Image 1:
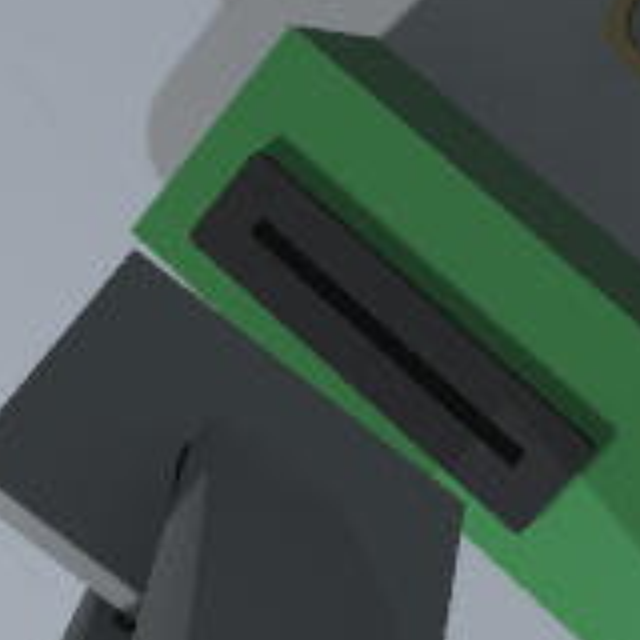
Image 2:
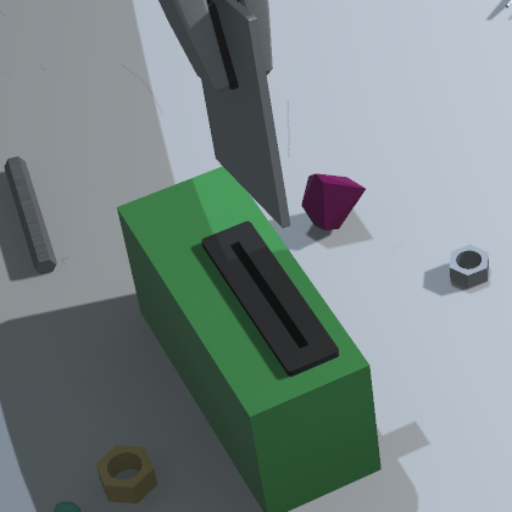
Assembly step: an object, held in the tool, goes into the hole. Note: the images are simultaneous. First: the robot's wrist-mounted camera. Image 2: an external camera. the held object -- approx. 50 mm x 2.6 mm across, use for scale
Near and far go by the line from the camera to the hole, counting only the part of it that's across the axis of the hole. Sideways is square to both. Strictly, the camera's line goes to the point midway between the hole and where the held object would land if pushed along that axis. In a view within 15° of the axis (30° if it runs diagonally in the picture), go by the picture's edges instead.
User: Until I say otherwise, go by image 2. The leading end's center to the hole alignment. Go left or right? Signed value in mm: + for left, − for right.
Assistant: 0
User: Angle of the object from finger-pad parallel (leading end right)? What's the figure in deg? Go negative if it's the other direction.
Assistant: -4.0
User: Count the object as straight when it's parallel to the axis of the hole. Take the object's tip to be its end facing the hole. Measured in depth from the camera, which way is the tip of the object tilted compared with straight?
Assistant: Toward the camera
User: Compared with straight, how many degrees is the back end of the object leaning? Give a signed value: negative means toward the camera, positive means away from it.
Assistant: +14.5°
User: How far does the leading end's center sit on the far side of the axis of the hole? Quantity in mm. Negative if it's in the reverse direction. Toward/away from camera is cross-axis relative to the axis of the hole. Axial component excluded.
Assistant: 0
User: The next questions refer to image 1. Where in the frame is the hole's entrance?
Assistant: [385, 340]
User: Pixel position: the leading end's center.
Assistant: [294, 383]
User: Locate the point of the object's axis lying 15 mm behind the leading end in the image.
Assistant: [274, 430]
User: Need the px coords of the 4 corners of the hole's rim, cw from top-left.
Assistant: [261, 216], [527, 452], [512, 468], [248, 232]
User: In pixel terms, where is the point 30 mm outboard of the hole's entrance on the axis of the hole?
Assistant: [326, 369]
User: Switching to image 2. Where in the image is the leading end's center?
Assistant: [252, 191]
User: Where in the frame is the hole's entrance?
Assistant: [268, 293]
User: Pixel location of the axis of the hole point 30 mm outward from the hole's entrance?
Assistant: [257, 224]
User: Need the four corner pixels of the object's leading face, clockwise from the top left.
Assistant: [215, 159], [223, 156], [290, 226], [282, 228]
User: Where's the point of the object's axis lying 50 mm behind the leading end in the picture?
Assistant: [225, 35]
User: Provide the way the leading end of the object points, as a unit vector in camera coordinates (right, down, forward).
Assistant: [0.08, 0.83, 0.55]
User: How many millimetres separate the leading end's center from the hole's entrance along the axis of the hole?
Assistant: 43 mm
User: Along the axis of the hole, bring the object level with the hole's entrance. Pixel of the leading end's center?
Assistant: [268, 294]
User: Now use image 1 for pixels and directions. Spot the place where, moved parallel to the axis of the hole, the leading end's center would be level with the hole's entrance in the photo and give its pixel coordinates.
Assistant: [384, 339]
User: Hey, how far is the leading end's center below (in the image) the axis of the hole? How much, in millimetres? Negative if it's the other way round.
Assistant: 0
